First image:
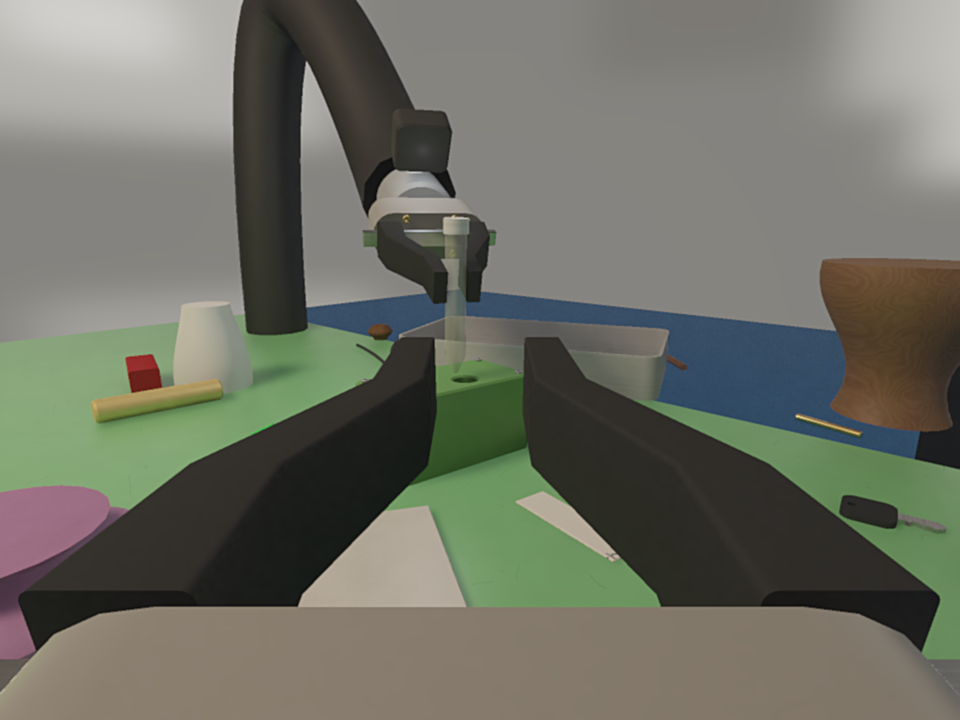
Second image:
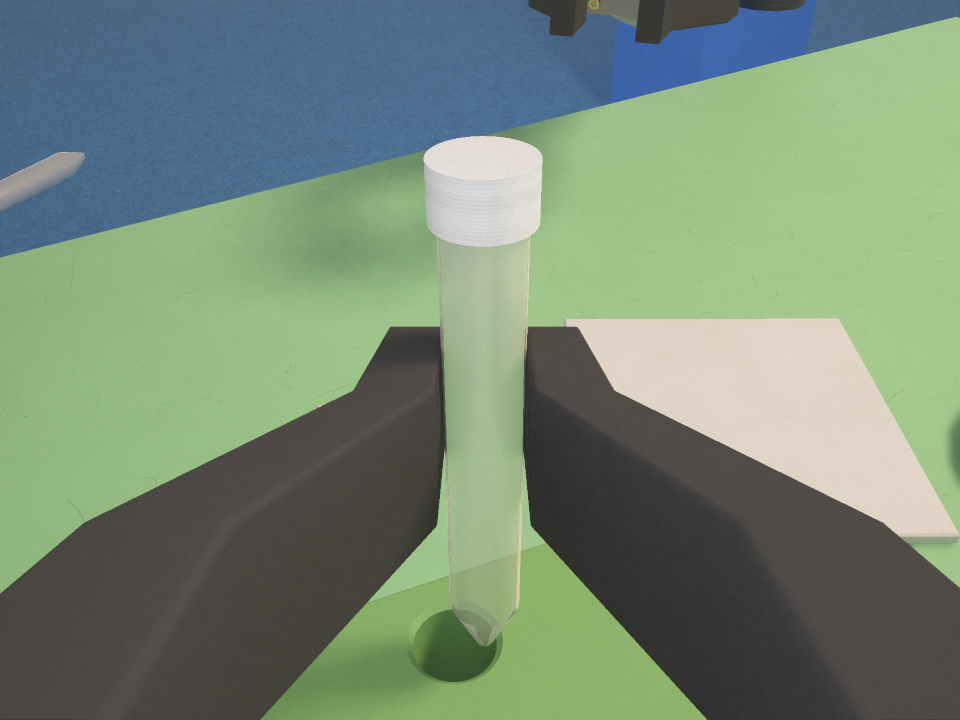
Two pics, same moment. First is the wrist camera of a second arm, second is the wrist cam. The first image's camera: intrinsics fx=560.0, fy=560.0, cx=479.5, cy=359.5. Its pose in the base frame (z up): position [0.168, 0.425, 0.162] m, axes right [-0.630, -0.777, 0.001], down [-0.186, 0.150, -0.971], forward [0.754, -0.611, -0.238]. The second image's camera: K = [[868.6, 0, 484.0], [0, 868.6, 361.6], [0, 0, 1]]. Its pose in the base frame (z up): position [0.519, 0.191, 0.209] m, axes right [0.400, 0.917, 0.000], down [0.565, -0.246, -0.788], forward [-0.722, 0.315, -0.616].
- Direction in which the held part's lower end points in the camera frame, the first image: [-0.02, 0.95, 0.30]
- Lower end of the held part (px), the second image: (484, 639)

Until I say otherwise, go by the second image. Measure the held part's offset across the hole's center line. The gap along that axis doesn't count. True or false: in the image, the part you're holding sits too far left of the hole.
False

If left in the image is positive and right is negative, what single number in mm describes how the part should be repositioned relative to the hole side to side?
+6 mm

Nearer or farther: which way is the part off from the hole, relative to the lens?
Nearer

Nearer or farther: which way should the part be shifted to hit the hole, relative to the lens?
Farther
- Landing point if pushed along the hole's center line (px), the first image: (455, 378)

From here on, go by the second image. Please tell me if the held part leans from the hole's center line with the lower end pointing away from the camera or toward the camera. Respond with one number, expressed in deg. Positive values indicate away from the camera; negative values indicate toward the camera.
-3.6

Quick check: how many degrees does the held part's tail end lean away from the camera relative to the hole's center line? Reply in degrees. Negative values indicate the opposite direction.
3.6
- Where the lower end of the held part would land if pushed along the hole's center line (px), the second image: (484, 652)
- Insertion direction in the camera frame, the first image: [0.00, 0.97, 0.24]
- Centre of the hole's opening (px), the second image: (454, 640)
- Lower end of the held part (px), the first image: (455, 372)
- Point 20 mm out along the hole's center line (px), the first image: (464, 347)
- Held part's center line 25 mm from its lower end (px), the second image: (484, 541)
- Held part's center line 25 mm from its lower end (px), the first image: (455, 332)
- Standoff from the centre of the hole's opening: 4 mm

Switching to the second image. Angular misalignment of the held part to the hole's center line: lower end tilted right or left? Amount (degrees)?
0.0 degrees
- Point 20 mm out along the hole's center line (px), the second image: (452, 572)
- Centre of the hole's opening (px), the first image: (465, 379)

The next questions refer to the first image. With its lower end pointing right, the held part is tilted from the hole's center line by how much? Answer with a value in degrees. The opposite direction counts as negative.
-1.0

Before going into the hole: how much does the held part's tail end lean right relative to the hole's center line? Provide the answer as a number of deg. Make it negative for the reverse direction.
1.0
